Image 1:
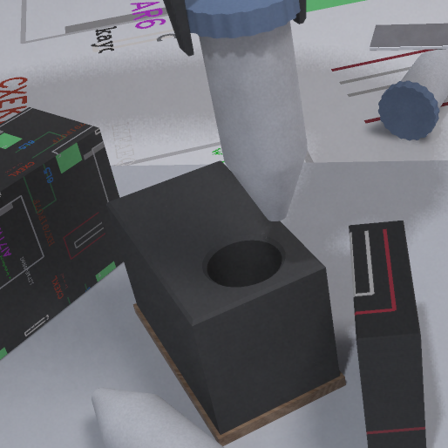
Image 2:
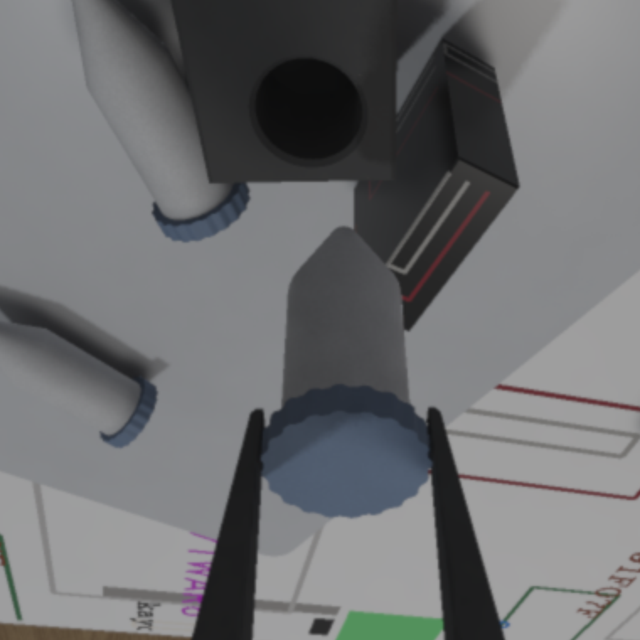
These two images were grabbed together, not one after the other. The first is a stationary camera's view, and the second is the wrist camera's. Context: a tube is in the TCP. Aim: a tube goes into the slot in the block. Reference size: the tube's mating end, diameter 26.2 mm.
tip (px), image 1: (276, 215)
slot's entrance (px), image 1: (243, 260)
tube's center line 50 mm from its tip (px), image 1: (252, 73)
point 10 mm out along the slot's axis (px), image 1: (239, 237)
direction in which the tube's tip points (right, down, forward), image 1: [0.10, 0.82, 0.57]
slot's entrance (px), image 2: (308, 114)
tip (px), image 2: (344, 237)
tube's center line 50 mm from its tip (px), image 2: (345, 380)
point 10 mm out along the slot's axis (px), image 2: (307, 137)
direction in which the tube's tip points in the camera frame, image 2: [-0.05, -0.78, 0.62]
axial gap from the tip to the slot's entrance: 25.7 mm
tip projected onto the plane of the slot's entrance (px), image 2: (344, 176)
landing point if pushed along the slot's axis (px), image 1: (286, 276)
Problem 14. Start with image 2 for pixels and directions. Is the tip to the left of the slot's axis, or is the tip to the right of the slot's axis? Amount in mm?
right, 9.5 mm
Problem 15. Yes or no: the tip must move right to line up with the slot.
no
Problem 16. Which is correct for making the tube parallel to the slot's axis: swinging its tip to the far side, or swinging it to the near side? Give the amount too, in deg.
near side, 2°
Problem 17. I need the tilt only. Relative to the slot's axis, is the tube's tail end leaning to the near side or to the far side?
near side
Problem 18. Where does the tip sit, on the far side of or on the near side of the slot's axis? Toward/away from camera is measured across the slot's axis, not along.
far side
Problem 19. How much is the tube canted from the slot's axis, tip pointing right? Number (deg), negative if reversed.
0
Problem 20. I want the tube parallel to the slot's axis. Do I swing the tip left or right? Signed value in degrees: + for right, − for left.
0
